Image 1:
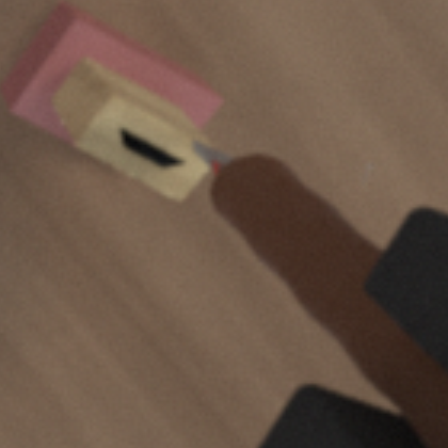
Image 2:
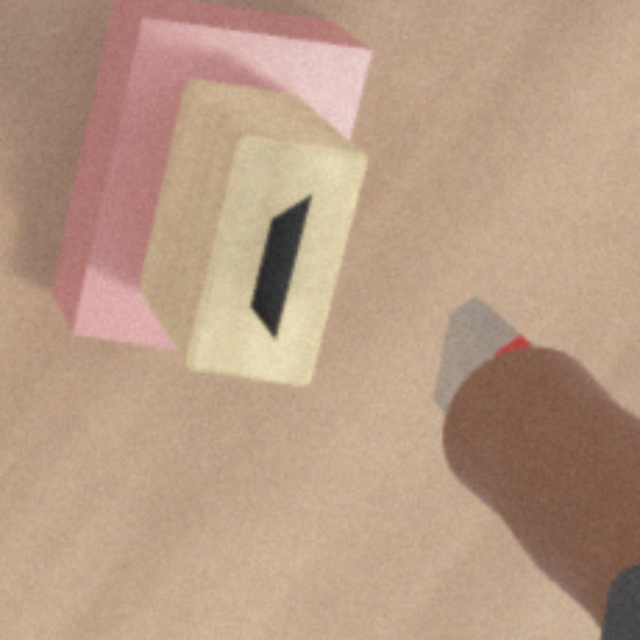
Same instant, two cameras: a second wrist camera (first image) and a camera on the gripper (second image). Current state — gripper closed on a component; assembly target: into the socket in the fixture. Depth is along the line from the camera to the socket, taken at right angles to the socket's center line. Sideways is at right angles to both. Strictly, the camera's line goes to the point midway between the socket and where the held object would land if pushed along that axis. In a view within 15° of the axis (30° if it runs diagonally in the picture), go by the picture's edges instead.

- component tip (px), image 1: [218, 155]
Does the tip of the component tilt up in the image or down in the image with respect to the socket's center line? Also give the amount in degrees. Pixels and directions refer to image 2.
1° up
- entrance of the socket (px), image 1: [148, 151]
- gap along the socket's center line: 10.6 mm
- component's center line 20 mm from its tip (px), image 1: [324, 261]
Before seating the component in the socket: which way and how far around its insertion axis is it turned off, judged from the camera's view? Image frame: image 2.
counterclockwise 5°
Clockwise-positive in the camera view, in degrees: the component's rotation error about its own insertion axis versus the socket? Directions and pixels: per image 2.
-5°
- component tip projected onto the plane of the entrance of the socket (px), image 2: [379, 280]
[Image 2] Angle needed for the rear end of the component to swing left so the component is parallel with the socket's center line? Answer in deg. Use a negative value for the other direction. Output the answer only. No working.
3
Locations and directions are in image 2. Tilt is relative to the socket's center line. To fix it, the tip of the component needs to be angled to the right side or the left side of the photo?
It needs to be angled to the right side.
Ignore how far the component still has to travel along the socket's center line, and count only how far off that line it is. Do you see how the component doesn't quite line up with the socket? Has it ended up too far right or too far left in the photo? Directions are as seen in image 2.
It's ended up too far right.
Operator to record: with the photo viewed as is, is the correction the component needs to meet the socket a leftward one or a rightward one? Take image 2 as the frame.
Leftward
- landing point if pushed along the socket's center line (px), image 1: [180, 110]
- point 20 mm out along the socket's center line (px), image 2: [405, 418]
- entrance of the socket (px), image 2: [277, 265]
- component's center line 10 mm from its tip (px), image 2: [544, 447]
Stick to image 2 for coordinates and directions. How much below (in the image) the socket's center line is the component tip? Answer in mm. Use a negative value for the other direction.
0.8
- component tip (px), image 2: [451, 356]
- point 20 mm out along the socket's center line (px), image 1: [218, 250]
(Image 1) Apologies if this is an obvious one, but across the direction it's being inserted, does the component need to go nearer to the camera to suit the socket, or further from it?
further
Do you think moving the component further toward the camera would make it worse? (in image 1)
Yes
